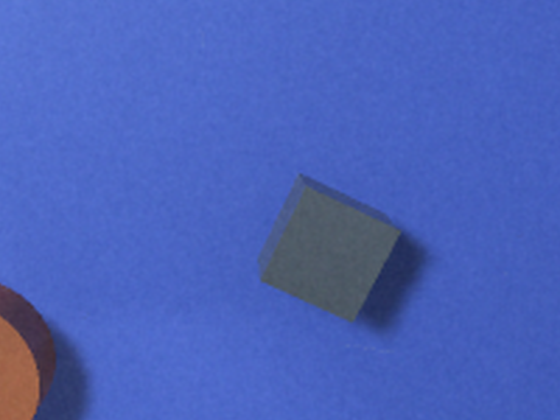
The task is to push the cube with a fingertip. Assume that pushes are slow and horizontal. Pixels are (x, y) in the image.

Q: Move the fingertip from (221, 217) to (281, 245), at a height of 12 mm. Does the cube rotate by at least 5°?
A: Yes.
